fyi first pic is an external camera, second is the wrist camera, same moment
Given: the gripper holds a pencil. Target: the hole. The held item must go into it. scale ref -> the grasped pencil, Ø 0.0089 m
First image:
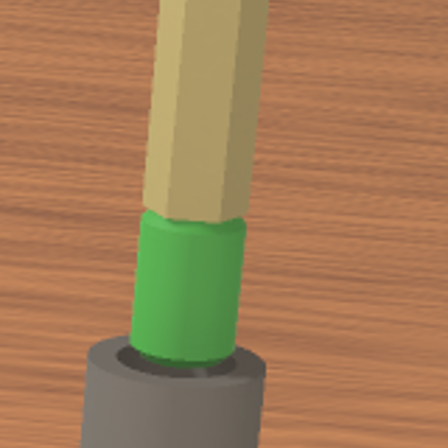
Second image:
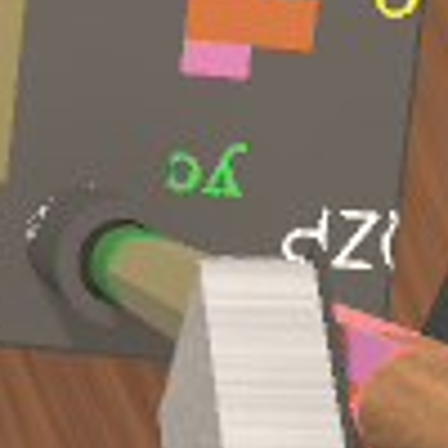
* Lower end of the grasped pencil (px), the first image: x=181, y=356
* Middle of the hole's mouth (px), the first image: x=176, y=359
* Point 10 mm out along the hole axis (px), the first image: x=187, y=246
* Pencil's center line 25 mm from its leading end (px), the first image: x=208, y=67
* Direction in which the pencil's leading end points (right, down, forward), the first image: [-0.04, 0.93, 0.37]
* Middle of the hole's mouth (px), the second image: x=121, y=262
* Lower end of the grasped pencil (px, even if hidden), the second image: x=127, y=263
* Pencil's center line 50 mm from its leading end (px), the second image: x=213, y=307
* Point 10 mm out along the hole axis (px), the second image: x=134, y=269
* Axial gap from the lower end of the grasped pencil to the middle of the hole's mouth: 0.2 mm
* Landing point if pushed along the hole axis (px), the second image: x=127, y=263
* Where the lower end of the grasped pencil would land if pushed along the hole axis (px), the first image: x=181, y=358
